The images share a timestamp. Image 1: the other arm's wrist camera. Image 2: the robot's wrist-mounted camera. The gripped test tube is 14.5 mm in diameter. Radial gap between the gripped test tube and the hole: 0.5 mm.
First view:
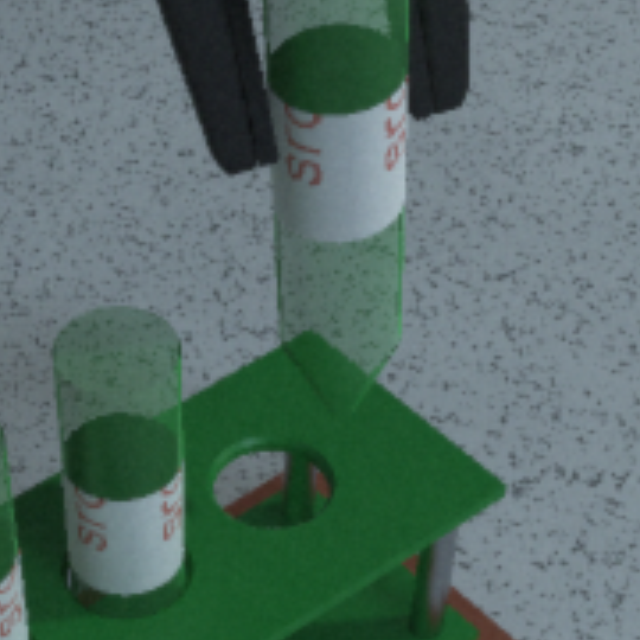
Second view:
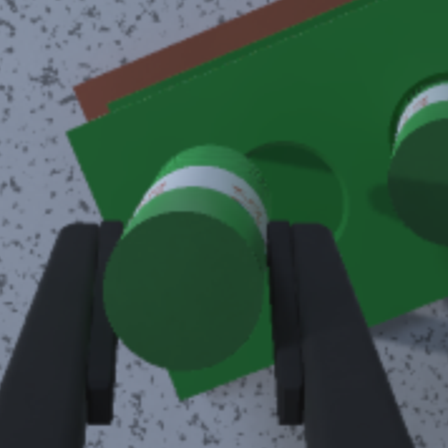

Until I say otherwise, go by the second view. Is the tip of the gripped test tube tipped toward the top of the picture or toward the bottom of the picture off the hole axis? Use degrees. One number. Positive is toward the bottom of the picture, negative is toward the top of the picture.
+2.1
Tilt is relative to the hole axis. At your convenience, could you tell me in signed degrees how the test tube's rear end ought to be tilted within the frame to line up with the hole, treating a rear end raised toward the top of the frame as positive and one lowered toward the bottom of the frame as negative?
-2.1°
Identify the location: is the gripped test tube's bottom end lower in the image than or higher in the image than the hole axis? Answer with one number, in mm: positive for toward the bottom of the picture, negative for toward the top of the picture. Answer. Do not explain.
-4.2
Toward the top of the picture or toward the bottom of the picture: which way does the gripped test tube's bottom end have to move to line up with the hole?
Down
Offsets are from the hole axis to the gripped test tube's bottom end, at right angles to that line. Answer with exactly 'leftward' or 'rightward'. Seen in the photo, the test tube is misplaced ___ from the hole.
leftward
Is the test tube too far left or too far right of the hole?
left
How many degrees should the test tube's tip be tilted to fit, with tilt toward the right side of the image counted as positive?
4.8°
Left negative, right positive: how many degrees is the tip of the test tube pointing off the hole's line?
-4.8°
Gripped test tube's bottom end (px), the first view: (341, 405)
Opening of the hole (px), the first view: (271, 481)
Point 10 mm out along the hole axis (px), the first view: (273, 427)
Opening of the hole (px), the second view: (284, 204)
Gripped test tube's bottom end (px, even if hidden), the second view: (215, 191)
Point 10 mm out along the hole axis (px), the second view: (277, 218)
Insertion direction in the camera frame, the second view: [0.14, -0.06, 0.99]
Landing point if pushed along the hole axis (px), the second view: (229, 171)
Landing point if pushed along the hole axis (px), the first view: (334, 492)
